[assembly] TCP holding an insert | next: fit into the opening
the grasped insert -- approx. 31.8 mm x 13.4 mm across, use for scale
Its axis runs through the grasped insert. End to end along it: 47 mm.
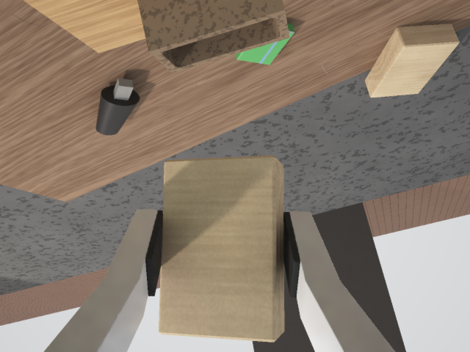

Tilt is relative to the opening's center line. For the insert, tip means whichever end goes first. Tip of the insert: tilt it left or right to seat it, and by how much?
Left by 14°
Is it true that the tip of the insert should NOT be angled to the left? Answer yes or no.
no
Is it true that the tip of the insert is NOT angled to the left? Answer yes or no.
yes
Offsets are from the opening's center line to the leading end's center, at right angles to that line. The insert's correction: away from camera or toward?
Toward the camera.
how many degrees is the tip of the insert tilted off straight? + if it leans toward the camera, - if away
-3°
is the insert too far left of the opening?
yes
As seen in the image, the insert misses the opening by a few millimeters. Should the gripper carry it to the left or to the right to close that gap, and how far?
To the right, 7 mm
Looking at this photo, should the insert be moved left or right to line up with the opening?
It should be moved right.
